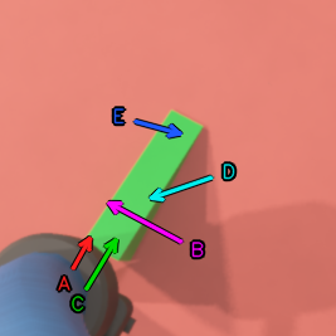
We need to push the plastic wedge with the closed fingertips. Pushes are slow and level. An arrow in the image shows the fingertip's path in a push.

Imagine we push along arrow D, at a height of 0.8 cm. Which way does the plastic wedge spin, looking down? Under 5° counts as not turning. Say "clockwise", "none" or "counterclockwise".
counterclockwise
